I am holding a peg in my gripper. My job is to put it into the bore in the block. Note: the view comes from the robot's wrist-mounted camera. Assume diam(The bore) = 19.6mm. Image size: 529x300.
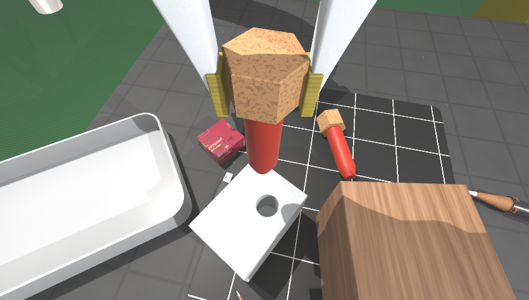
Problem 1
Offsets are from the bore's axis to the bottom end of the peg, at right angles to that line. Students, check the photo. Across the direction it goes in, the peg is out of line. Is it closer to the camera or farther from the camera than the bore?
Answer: Farther

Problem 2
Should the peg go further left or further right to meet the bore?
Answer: right
